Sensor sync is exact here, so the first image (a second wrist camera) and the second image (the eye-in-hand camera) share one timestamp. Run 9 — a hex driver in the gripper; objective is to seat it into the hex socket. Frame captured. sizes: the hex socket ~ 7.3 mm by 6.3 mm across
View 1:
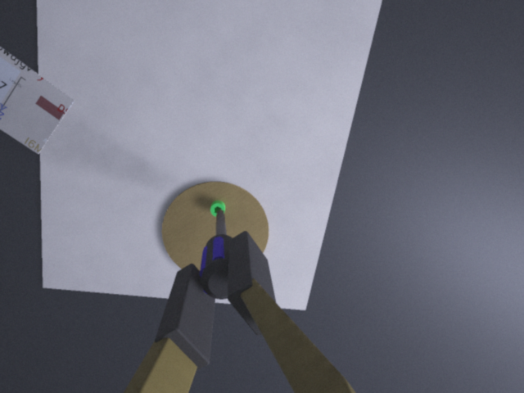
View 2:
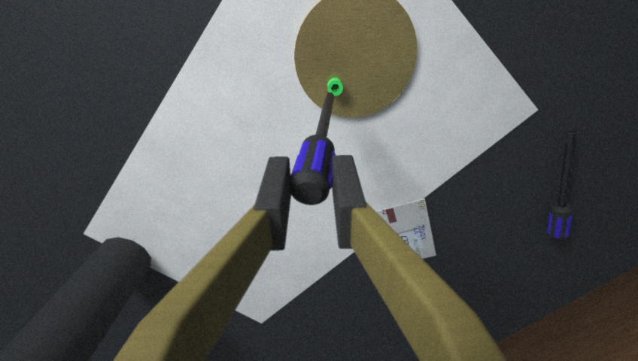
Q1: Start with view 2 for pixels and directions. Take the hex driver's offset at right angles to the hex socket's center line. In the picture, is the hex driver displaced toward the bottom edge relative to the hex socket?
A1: Yes
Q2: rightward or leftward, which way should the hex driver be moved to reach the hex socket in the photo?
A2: rightward
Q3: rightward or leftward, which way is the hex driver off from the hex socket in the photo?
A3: leftward
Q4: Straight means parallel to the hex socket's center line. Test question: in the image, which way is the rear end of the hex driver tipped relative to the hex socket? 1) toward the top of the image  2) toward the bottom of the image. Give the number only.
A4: 2
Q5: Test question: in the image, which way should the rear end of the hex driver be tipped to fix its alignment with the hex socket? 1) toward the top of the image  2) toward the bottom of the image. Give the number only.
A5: 1
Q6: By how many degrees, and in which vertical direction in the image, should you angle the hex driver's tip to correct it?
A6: 4° down
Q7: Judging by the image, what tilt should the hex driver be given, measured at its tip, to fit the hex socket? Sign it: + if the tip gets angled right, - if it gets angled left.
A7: -5°
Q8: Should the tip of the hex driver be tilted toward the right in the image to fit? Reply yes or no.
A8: no
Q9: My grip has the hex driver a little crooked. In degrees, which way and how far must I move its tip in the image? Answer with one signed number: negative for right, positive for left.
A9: 5°
